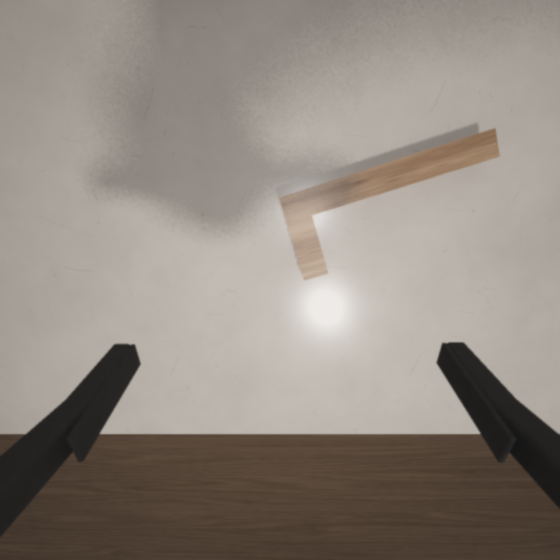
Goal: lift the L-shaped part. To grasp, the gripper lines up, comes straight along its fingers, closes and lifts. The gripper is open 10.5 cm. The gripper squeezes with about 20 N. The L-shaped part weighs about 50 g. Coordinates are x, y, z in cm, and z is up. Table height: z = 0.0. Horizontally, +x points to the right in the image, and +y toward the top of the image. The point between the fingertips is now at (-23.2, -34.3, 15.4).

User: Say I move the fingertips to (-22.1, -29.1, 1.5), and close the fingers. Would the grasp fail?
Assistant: No

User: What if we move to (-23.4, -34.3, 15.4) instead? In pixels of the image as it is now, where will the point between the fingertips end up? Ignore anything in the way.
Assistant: (283, 353)

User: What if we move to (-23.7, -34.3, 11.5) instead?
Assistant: (276, 316)

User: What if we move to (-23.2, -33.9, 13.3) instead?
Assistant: (286, 321)

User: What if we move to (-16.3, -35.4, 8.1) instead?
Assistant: (403, 316)

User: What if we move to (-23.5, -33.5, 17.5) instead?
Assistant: (276, 359)

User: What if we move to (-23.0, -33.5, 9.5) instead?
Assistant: (291, 290)

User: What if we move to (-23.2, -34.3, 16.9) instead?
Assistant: (287, 375)

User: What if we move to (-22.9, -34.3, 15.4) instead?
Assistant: (296, 353)
